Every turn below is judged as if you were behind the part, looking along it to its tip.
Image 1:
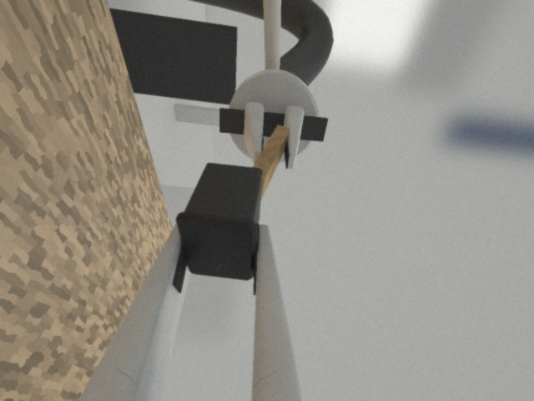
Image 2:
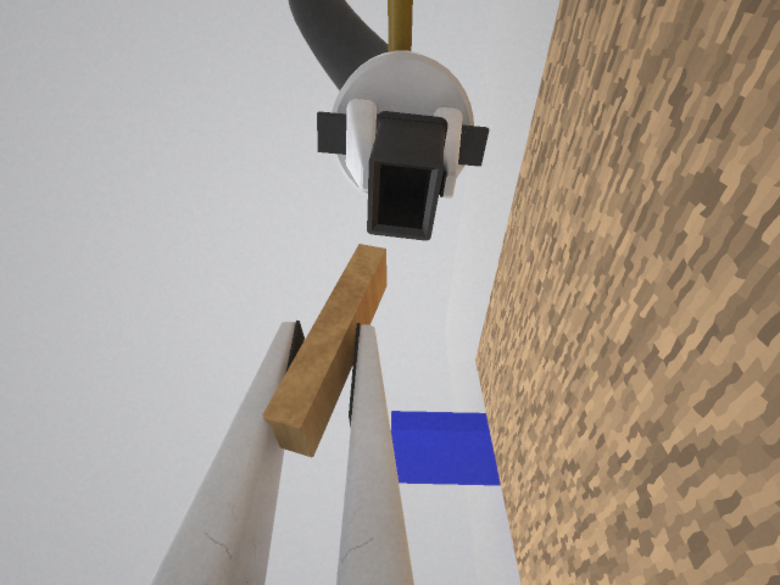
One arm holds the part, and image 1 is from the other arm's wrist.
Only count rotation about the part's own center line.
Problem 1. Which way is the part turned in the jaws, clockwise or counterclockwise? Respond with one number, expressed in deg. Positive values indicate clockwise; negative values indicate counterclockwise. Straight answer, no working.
-3
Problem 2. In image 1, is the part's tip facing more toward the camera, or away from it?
toward
